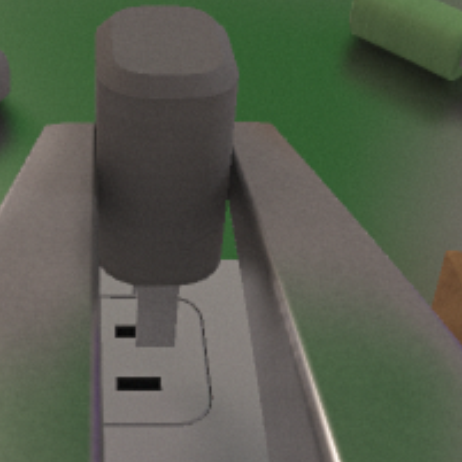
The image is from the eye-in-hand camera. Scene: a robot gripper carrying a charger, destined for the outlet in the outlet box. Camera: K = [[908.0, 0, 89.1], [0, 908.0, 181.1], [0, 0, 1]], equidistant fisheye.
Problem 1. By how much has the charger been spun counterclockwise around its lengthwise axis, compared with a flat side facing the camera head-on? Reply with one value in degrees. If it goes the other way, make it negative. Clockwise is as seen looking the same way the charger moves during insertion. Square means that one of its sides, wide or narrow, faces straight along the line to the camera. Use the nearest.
5.5
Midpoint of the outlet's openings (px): (137, 356)
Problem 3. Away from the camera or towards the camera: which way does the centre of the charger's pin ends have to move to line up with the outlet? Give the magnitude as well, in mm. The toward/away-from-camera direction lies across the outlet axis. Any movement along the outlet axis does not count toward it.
Away, 1.8 mm
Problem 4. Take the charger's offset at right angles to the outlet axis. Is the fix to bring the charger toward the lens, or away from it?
Away from the lens, 1.8 mm.
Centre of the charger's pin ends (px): (152, 318)
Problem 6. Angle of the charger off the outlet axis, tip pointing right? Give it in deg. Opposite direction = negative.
1.1
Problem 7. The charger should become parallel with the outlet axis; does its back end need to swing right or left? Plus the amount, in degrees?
Right, 1.1°
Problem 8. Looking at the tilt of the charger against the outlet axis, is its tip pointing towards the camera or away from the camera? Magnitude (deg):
Towards, 1.2°
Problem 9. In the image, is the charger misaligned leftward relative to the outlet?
No
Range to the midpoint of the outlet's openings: 16.4 cm
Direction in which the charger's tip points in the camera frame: [0.01, 0.81, 0.59]
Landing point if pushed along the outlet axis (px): (148, 365)
